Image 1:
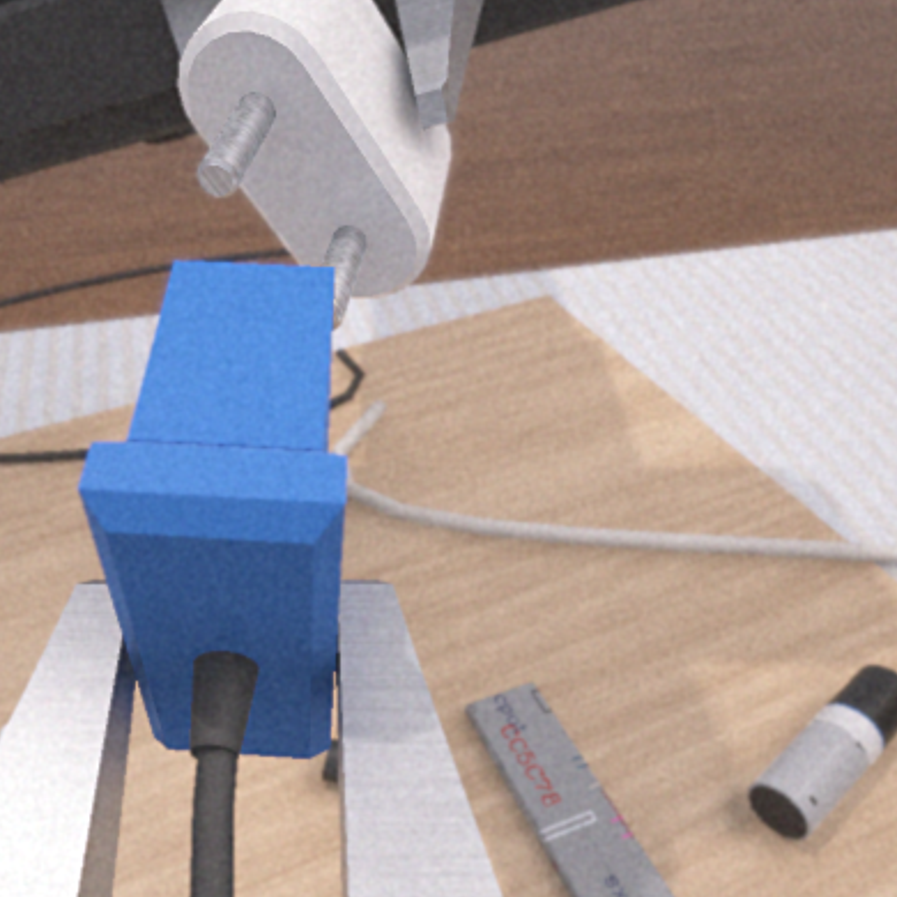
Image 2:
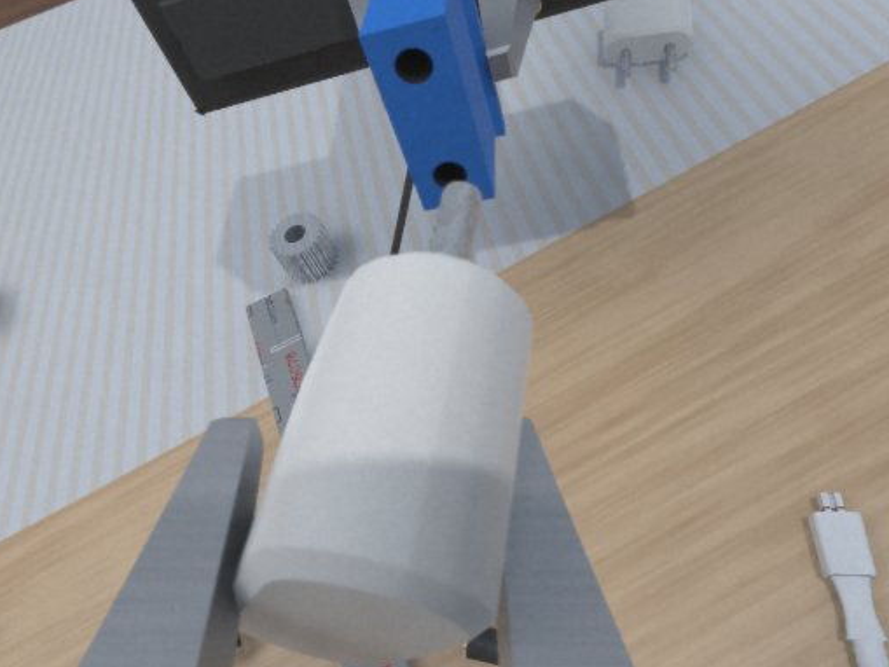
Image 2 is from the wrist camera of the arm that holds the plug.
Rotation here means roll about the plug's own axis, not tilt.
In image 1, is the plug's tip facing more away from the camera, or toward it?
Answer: toward
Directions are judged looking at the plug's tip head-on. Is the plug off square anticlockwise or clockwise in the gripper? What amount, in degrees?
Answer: 19 degrees anticlockwise
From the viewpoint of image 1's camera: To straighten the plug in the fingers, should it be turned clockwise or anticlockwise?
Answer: clockwise
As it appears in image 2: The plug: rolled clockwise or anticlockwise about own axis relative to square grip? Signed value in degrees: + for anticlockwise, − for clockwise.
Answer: -19
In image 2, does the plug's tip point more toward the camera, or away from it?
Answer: away
